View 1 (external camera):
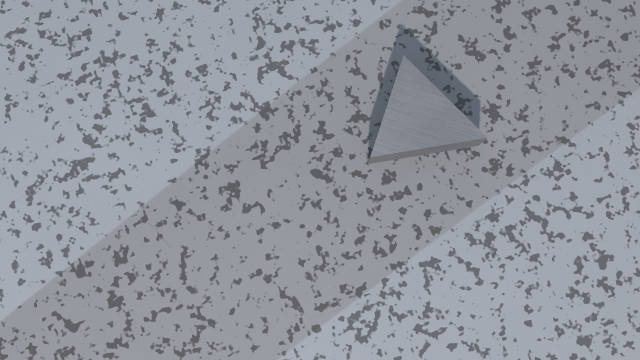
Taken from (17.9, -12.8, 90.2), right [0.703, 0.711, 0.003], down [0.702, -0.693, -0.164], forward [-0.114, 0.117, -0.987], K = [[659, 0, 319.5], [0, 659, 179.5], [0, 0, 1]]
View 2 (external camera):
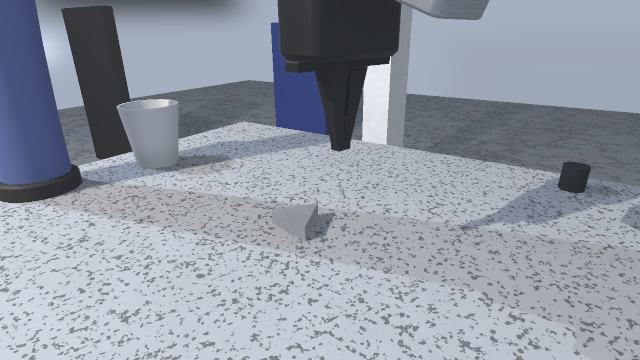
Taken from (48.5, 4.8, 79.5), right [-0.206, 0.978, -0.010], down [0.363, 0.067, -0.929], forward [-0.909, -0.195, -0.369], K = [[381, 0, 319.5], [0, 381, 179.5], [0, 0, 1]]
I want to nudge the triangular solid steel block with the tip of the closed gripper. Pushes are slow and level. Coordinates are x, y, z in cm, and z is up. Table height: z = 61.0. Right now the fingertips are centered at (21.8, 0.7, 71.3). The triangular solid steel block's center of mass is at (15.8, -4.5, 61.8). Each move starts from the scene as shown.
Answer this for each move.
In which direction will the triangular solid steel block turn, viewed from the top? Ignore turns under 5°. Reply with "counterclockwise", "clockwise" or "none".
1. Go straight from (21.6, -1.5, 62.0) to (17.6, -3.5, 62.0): none
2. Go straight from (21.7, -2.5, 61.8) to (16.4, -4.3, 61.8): counterclockwise
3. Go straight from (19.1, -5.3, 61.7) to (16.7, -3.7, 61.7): counterclockwise
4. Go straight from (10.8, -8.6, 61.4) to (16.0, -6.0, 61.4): counterclockwise
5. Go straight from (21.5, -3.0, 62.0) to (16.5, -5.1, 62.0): none
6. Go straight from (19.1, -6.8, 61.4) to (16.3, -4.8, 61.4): none
